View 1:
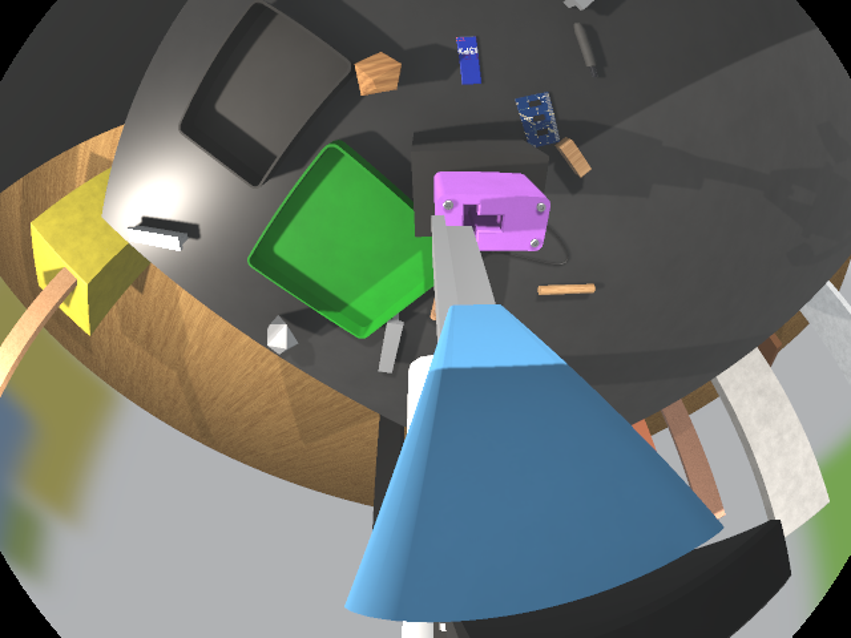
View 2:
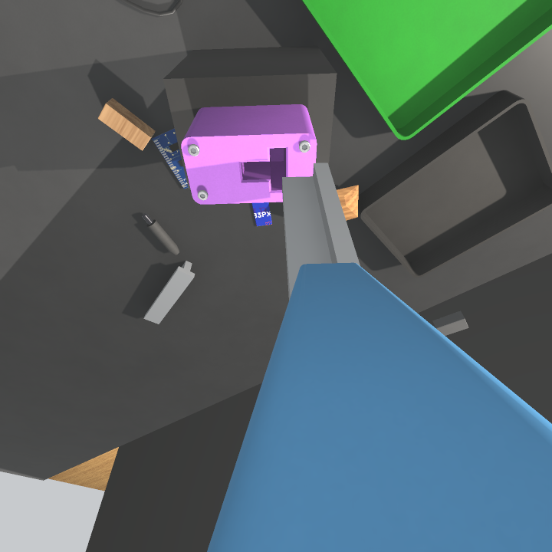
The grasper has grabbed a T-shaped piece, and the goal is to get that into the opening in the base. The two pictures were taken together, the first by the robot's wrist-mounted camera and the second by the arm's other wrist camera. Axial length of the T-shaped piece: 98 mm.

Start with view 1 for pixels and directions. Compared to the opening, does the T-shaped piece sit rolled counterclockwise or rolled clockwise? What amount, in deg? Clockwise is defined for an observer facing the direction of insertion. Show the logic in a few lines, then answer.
Across its tip, its midline runs from (431, 233) to (471, 232)
Matched to the opening, that would run from (431, 233) to (471, 232)
So it's rolled about 0°
So: 0°

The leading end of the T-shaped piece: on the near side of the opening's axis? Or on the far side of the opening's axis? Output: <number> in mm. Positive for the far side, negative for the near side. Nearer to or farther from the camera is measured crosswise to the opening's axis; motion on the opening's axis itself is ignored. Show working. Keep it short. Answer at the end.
View 1: tip at (451, 232), opening at (483, 223)
View 2: tip at (304, 184), opening at (263, 171)
Let g be the gap along the axis, d the offset away from view 1's camera, and s the offset to the right in view 1
s ≈ -16.8 mm
In view 1 it looks -1.4 mm out along the axis: 0.46 g + 0.88 d + 0.1 s = -1.4
In view 2 it looks 4.8 mm out along the axis: 0.42 g - 0.84 d + 0.34 s = 4.8
Solving: g = 12.5 mm, d = -6.2 mm
So: -6.2

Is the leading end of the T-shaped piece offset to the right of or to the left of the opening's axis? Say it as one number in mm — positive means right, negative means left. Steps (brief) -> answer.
Tip at (451, 232), opening at (483, 223)
Gap along the axis ≈ 12.4 mm
Pushed straight in, it lands at (449, 222)
Its miss has a component of 31.9 px left
Scale that way ≈ 1.9 px/mm
Offset = 31.9 / 1.9 = 16.8 mm
So: -16.8
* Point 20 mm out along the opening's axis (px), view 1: (490, 241)
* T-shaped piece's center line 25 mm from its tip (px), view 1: (456, 260)
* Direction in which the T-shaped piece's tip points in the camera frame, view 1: [-0.02, -0.68, 0.73]
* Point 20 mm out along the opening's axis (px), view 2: (263, 192)
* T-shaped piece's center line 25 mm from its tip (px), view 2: (309, 215)
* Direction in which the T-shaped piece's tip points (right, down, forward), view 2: [-0.02, -0.68, 0.73]
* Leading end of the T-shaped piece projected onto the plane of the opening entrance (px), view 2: (301, 172)
